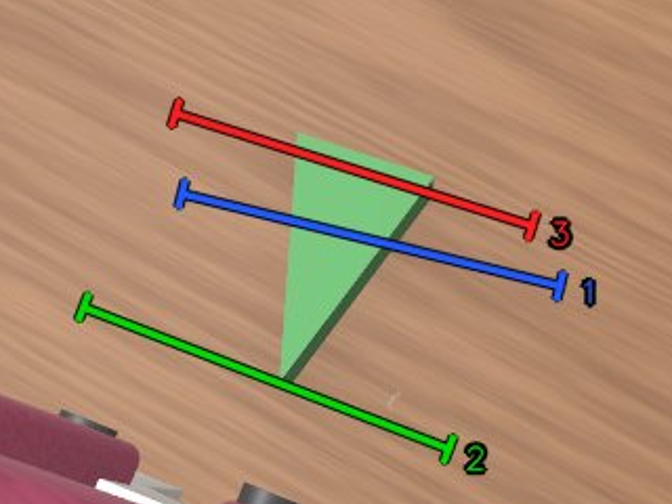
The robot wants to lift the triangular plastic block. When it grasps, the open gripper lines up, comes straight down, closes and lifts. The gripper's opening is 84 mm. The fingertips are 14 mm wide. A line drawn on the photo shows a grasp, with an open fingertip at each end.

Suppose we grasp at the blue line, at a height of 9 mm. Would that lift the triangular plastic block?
Yes.
